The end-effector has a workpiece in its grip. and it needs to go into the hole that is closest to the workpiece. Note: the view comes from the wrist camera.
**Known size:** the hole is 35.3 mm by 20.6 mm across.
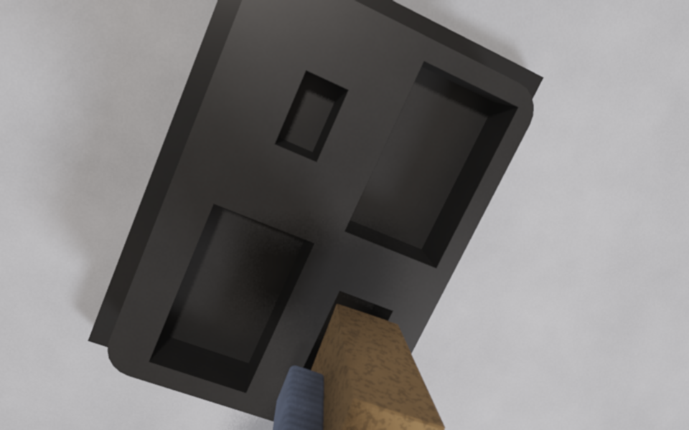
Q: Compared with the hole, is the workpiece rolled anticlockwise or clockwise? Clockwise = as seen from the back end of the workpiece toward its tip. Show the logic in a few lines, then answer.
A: Across its tip, its midline runs from (318, 355) to (376, 374)
Matched to the hole, that would run from (318, 353) to (375, 375)
So it's rolled about 3° anticlockwise
Answer: anticlockwise

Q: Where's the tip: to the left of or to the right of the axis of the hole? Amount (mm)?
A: 1.0 mm left

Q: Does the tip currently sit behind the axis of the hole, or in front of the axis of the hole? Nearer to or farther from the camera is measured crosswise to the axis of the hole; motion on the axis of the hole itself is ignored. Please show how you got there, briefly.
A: Tip at (347, 364), hole at (345, 344)
Gap along the axis ≈ 25.2 mm
Pushed straight in, it lands at (338, 327)
Its miss has a component of 18.3 px toward the viewer
Scale that way ≈ 2.57 px/mm
Offset = 18.3 / 2.57 = 7.1 mm
Answer: in front

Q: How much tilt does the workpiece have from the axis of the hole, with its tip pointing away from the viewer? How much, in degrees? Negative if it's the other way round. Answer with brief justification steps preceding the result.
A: If it were straight, the workpiece would be seen about 31° from end-on
It's seen about 24° from end-on
Its back end leans 31 - 24 = 7° toward the viewer, so its tip points away from the viewer
Answer: +7

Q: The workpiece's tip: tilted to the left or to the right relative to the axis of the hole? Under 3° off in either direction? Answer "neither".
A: neither

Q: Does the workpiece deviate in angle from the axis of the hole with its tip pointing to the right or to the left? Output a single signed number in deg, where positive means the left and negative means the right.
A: -1

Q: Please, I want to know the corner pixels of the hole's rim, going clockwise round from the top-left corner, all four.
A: (339, 290), (393, 310), (351, 394), (298, 376)

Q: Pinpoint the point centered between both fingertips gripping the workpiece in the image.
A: (352, 405)

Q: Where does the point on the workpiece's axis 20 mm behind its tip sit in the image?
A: (352, 395)

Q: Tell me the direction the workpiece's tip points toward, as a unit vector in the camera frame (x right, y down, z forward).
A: [-0.07, -0.16, 0.98]

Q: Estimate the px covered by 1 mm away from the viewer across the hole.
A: 2.5

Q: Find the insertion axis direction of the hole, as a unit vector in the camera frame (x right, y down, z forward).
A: [-0.12, -0.27, 0.96]

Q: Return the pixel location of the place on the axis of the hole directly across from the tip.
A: (355, 383)
